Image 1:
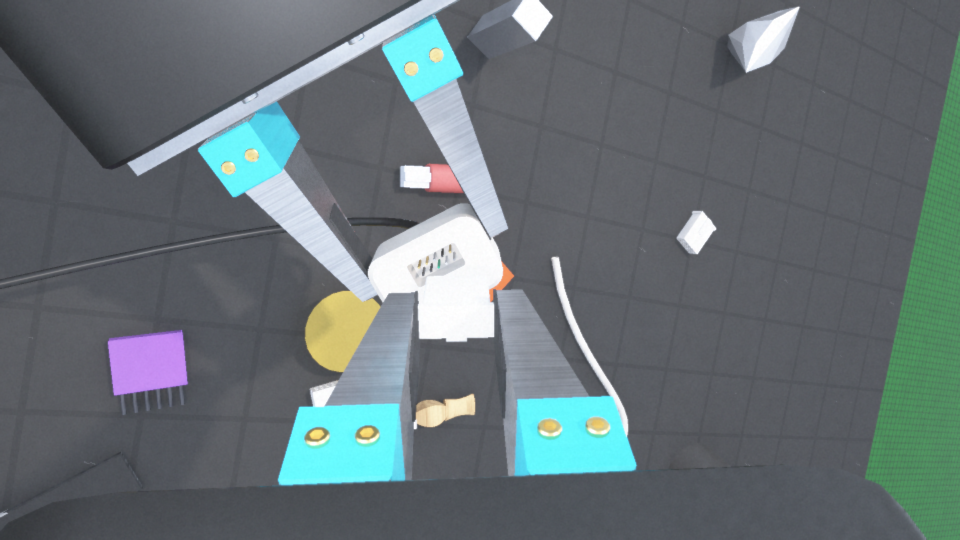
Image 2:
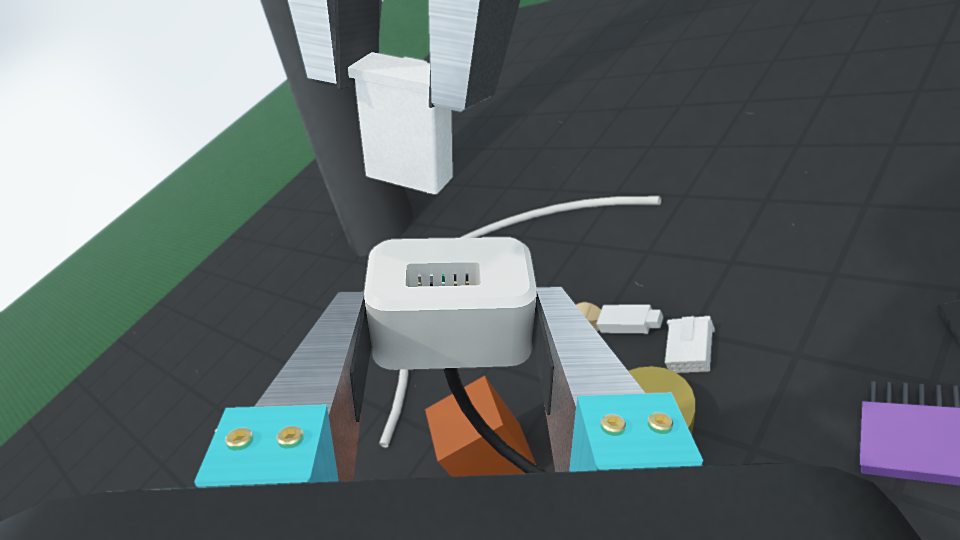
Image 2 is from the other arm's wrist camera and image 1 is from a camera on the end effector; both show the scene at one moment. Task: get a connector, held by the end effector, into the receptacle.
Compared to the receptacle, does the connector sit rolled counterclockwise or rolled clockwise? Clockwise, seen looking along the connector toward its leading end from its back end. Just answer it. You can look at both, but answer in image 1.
Clockwise

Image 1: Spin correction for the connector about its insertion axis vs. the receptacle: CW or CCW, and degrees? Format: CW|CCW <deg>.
CCW 27

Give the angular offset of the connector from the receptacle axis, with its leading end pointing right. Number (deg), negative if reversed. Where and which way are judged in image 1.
0

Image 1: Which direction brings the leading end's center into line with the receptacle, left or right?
Left

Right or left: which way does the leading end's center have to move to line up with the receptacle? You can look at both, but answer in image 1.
Left

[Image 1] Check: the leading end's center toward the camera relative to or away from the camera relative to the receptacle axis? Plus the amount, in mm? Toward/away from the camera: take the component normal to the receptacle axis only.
Toward, 1.8 mm

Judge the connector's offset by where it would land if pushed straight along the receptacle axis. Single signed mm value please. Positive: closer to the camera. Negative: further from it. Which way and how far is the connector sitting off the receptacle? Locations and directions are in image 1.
1.8
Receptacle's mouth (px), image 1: [436, 265]
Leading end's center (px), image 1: [456, 289]
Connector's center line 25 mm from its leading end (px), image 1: [456, 321]
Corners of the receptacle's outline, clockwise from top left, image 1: [405, 266], [454, 241], [466, 264], [418, 288]
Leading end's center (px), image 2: [409, 176]
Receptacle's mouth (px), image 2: [443, 274]
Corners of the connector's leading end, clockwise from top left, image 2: [364, 176], [384, 159], [453, 176], [436, 195]
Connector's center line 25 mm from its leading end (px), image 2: [402, 68]
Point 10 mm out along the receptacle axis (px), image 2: [442, 242]
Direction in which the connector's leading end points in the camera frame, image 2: [-0.02, 0.76, 0.64]
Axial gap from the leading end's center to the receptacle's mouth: 27.0 mm
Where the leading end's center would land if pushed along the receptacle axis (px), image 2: [415, 269]
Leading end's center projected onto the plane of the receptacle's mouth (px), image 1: [457, 261]
